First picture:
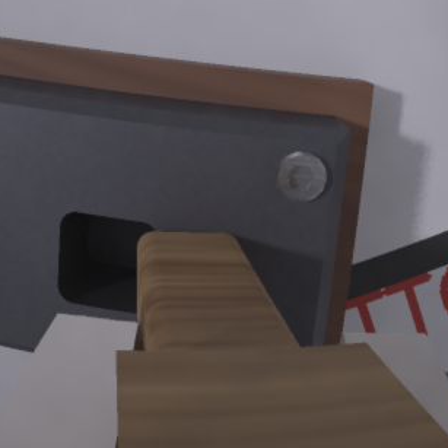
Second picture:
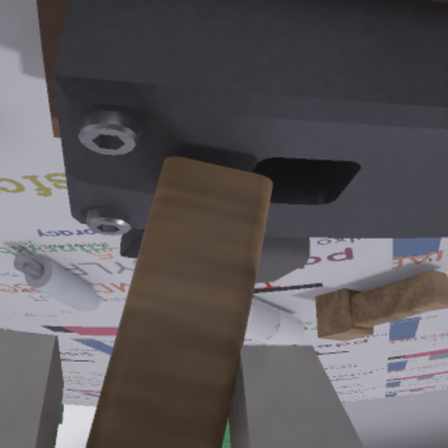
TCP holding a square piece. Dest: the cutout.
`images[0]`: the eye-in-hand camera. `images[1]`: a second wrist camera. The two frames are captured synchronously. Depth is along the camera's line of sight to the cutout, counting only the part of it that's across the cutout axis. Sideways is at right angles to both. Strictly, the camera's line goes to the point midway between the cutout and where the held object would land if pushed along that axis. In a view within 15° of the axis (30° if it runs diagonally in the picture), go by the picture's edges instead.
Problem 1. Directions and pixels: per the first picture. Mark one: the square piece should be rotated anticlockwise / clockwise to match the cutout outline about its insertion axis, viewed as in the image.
clockwise

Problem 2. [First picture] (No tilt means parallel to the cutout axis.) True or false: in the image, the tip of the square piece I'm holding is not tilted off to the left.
False

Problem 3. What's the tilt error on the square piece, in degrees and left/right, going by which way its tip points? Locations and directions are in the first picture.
10° left

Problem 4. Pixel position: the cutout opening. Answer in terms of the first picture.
[106, 264]

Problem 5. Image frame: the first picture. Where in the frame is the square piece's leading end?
[187, 279]

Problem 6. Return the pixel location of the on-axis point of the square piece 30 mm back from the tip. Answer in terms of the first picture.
[228, 413]

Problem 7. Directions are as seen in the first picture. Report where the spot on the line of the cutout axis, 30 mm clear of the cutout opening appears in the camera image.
[27, 383]

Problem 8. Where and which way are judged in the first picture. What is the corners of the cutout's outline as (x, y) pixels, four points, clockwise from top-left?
[60, 209], [159, 224], [152, 316], [57, 300]

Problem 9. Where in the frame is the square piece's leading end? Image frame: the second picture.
[214, 189]

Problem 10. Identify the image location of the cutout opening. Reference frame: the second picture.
[299, 183]

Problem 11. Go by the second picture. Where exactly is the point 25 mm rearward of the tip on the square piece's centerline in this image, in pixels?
[161, 412]

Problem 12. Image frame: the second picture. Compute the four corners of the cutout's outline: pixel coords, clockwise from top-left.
[260, 156], [366, 161], [331, 205], [238, 201]

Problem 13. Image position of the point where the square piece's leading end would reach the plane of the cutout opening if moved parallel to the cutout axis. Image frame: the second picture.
[214, 178]

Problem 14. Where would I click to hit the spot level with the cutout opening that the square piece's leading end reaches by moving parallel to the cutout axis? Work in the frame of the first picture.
[188, 275]

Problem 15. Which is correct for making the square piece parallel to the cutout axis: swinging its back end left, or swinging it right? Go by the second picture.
right

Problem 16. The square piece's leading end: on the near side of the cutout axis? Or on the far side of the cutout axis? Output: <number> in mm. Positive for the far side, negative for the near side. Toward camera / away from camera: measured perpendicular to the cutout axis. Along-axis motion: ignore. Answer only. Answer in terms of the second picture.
-2.3
